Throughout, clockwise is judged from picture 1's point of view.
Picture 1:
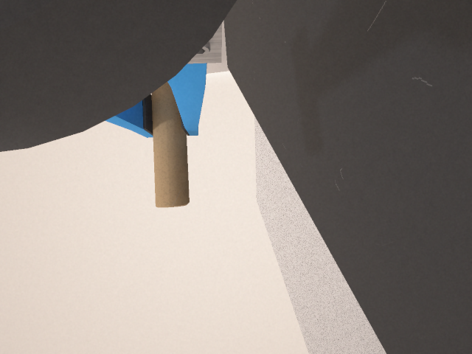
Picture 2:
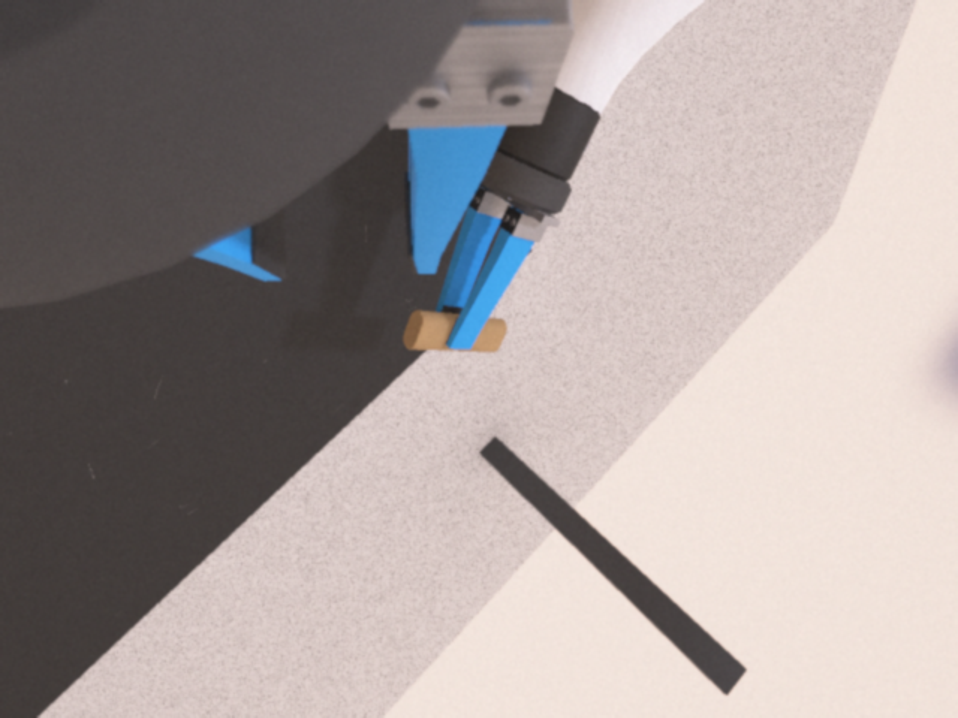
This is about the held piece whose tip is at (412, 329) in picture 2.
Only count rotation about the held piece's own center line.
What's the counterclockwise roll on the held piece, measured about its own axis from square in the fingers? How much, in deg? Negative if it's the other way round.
-3

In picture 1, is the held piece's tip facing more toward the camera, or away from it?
Away

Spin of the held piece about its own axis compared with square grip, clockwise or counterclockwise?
Clockwise
